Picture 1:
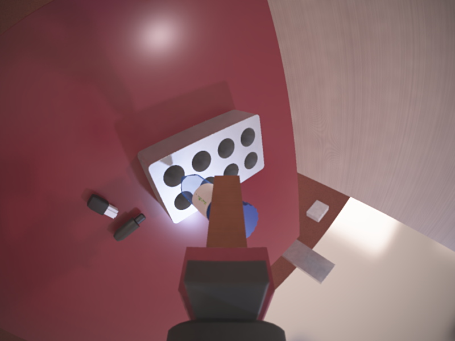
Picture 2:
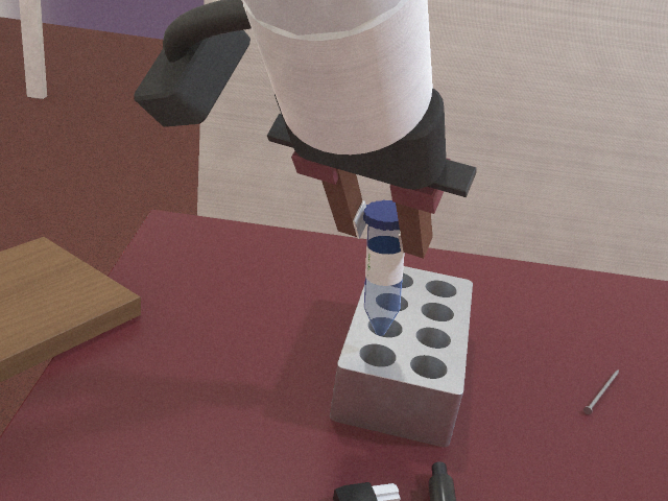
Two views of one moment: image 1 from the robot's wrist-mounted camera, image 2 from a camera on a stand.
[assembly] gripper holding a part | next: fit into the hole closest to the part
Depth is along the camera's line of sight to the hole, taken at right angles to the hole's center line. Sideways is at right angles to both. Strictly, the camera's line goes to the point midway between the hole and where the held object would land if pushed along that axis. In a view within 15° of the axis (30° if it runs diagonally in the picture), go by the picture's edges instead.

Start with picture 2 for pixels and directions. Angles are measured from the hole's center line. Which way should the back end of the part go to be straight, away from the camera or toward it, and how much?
Away from the camera, 2 degrees.
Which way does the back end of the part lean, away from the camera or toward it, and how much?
Toward the camera, 2 degrees.
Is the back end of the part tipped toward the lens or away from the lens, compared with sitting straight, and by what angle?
Toward the lens, 2°
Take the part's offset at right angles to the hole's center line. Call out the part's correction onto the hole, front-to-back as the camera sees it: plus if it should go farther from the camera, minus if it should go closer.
-4.5 mm
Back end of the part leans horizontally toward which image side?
Left
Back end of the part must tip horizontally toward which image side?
Right
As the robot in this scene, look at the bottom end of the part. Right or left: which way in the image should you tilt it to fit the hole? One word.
left
